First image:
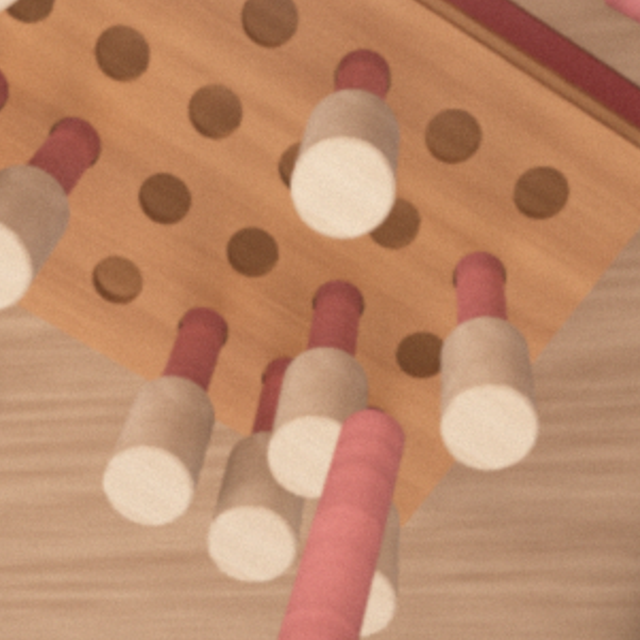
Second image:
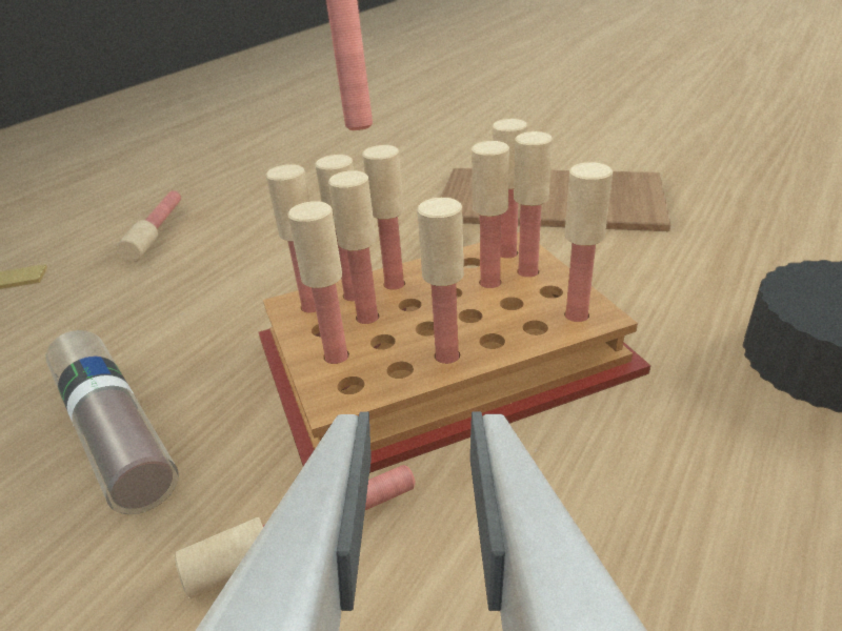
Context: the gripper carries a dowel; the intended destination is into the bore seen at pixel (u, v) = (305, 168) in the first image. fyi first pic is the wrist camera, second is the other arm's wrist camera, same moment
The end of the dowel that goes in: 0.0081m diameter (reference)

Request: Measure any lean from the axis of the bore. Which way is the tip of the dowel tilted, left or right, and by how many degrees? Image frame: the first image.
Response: Right, 5 degrees
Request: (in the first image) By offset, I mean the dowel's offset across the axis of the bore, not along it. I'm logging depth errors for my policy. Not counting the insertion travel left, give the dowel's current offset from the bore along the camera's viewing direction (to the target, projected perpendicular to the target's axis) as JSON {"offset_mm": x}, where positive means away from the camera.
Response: {"offset_mm": 6.1}
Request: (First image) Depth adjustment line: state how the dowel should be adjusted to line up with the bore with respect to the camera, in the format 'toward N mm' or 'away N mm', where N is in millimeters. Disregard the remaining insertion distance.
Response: toward 6.1 mm
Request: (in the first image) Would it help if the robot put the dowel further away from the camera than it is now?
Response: No
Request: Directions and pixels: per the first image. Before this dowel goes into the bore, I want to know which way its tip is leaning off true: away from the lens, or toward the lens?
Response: Toward the lens
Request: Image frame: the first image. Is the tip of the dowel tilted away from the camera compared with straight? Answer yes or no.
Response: no
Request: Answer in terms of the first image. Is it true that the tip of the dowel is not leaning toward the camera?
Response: No
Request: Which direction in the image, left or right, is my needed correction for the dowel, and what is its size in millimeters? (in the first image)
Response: Left, 15.8 mm
